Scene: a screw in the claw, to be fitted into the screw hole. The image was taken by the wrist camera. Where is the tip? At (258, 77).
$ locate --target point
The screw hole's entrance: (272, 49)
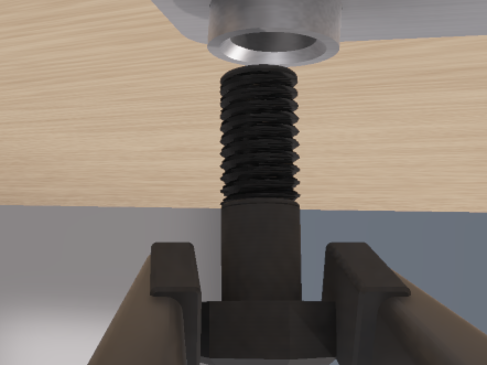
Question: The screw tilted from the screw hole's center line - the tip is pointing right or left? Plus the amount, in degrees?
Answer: left, 4 degrees

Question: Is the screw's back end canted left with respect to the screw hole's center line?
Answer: no

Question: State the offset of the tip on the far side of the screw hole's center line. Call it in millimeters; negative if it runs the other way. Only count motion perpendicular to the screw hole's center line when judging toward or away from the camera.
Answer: -2.6

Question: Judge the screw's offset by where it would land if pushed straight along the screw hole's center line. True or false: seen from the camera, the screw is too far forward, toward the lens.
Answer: True

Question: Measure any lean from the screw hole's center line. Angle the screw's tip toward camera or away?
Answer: toward

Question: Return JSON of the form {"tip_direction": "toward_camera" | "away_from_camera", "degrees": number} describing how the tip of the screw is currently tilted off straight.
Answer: {"tip_direction": "away_from_camera", "degrees": 4}

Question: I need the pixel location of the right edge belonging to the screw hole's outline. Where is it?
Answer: (316, 49)

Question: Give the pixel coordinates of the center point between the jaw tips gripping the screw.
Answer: (257, 286)

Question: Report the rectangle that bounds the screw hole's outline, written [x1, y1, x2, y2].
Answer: [229, 35, 316, 61]

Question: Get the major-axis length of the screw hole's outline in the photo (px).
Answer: 86 px

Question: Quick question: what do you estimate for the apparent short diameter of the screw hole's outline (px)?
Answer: 26 px

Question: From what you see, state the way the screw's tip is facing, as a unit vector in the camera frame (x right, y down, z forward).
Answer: [0.00, -1.00, 0.09]

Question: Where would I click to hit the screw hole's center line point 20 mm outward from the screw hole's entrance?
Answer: (264, 178)

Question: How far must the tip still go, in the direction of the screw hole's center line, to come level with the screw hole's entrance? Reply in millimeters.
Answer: 5.1 mm

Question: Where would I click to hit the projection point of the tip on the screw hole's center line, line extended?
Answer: (270, 81)

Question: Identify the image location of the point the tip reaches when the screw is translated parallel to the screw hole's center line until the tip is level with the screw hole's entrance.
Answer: (260, 43)
